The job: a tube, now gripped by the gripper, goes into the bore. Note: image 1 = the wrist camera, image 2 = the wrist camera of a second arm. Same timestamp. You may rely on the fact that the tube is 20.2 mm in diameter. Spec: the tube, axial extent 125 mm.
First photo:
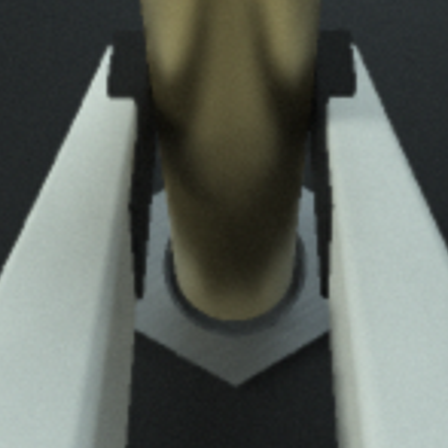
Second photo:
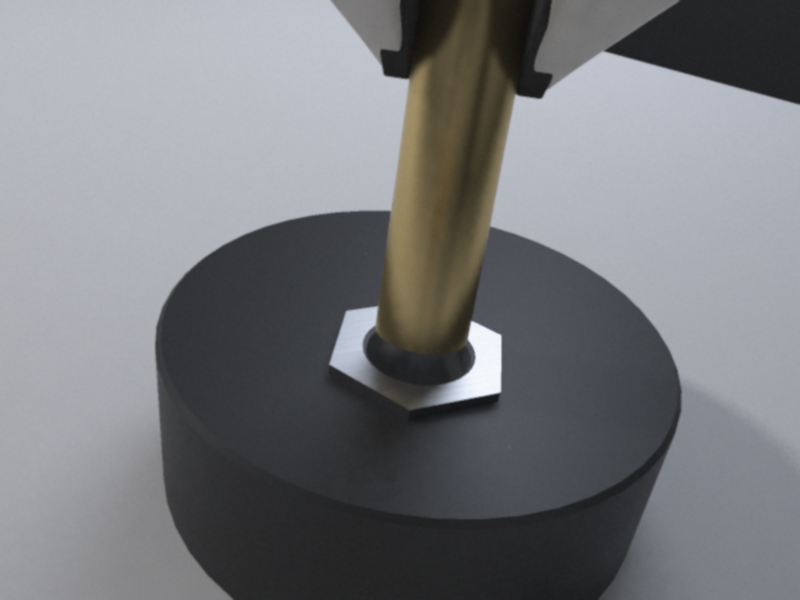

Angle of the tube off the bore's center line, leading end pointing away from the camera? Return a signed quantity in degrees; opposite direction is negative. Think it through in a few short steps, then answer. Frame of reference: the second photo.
If it were straight, the tube would be seen about 56° from end-on
It's seen about 63° from end-on
Its top leans 63 - 56 = 7° farther from the camera, so its leading end points closer to the camera
Answer: -7
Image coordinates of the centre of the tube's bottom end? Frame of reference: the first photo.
(234, 263)
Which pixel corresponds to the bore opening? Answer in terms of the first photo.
(235, 264)
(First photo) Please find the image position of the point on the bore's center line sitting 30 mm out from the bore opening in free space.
(233, 222)
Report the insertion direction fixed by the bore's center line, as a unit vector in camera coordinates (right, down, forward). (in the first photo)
[-0.02, 0.35, 0.94]
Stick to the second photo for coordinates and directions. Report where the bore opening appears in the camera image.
(419, 349)
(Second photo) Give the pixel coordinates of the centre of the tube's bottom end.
(421, 331)
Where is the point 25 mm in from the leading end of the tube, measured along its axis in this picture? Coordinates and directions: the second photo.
(439, 221)
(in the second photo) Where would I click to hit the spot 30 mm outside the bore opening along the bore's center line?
(438, 228)
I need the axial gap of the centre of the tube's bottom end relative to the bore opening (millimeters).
5.6
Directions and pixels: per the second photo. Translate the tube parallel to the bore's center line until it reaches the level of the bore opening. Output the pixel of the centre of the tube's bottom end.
(418, 351)
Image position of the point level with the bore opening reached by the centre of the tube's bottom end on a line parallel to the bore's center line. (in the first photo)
(234, 270)
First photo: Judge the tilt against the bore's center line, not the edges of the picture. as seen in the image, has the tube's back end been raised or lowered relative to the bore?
it's been raised.
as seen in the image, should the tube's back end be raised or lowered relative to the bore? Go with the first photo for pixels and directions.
it should be lowered.
